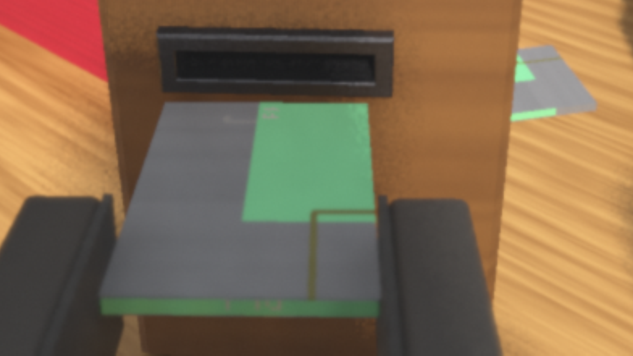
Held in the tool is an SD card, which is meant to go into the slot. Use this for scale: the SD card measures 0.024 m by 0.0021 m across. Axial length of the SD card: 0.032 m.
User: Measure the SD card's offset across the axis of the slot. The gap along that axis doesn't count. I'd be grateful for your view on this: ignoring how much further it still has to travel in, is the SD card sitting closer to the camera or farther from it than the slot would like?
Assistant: closer
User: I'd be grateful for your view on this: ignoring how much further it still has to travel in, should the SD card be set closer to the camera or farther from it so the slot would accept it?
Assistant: farther
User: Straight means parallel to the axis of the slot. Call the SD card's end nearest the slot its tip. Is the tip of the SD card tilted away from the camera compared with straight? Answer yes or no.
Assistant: yes
